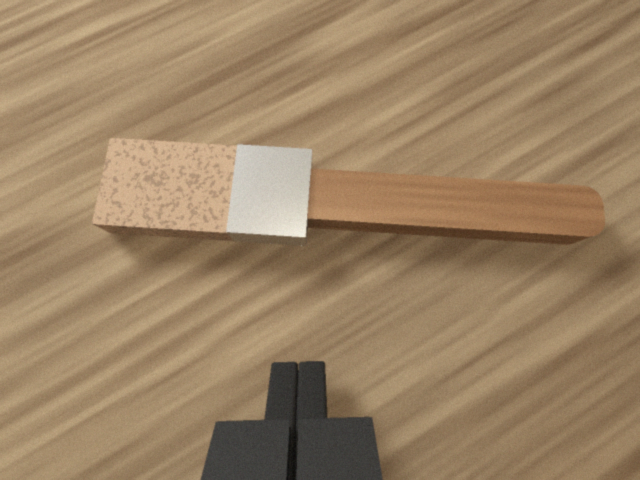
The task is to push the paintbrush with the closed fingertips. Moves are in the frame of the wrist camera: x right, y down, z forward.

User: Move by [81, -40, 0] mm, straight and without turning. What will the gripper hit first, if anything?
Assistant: Nothing
